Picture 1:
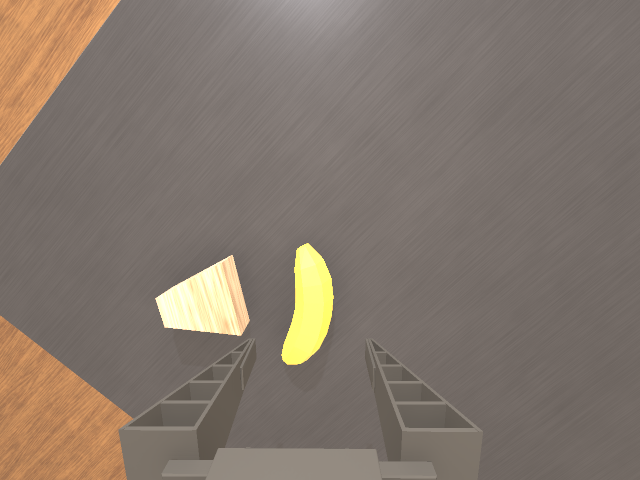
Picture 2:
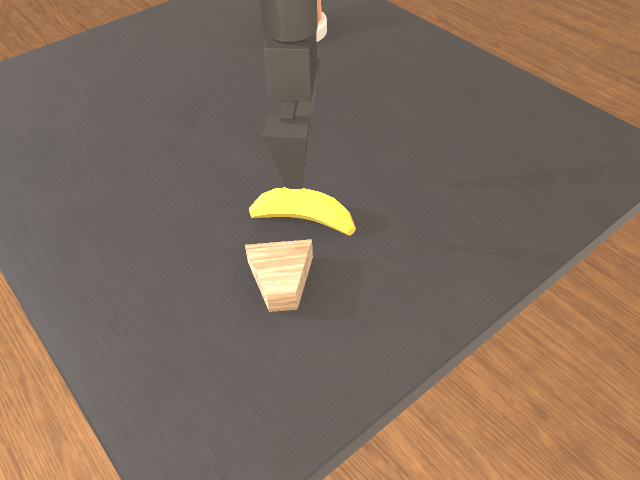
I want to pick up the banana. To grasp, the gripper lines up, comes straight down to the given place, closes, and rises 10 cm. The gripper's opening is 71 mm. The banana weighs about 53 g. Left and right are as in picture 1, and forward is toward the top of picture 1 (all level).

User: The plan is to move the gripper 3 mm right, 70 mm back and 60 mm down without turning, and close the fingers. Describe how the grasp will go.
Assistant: The fingers miss it, and close on air.
